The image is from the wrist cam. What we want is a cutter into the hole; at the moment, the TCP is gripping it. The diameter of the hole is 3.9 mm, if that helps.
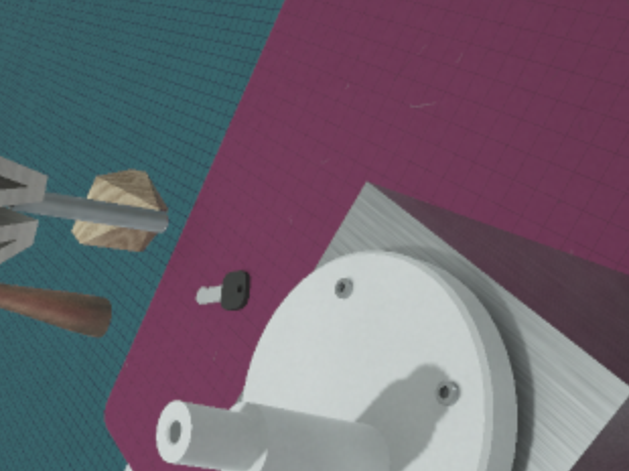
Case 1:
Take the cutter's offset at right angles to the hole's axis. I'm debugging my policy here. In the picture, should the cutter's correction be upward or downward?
Downward
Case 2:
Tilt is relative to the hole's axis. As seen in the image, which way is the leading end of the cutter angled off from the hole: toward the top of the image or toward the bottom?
top
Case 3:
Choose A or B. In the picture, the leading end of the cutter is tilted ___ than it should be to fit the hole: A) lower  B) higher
B
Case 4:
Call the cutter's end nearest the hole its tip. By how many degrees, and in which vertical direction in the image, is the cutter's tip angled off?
6° up
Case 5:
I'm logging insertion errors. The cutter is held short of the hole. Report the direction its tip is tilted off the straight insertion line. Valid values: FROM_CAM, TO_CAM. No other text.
TO_CAM
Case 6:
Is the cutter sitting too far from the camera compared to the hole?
No
